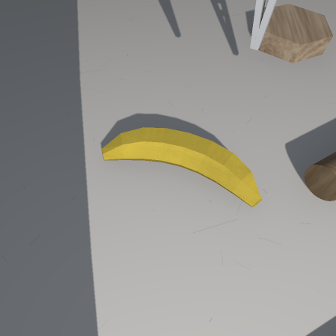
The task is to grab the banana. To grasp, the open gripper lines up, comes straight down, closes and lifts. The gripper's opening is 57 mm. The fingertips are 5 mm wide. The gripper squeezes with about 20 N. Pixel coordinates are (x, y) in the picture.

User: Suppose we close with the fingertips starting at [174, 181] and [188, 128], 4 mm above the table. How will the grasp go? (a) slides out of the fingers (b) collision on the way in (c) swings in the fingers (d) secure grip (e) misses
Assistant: d
